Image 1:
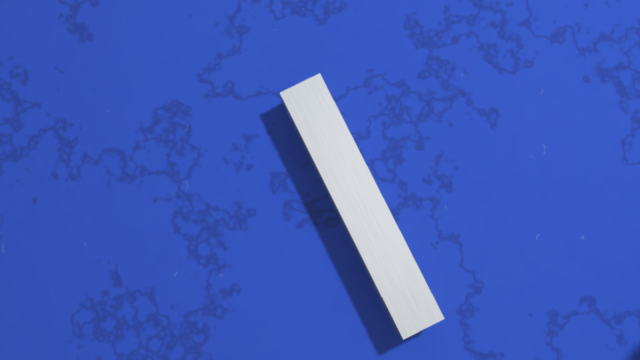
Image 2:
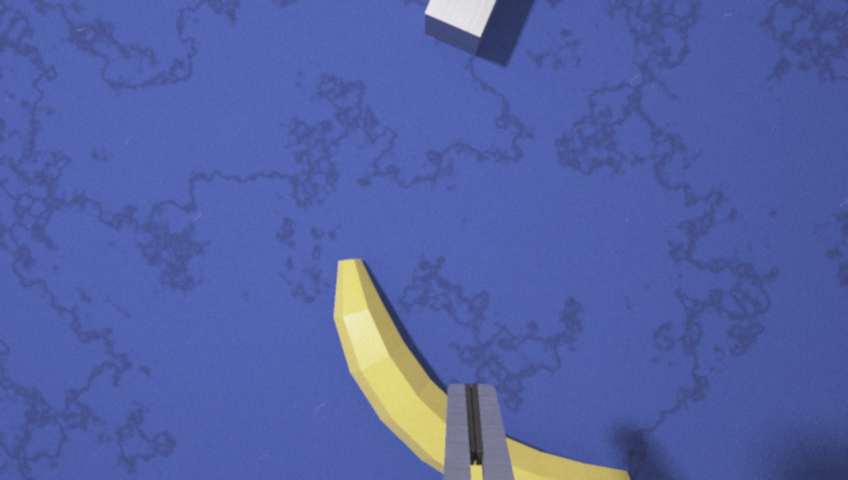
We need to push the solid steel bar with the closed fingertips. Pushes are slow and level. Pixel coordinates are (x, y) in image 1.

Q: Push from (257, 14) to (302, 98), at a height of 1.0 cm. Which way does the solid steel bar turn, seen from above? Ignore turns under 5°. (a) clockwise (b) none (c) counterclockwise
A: b
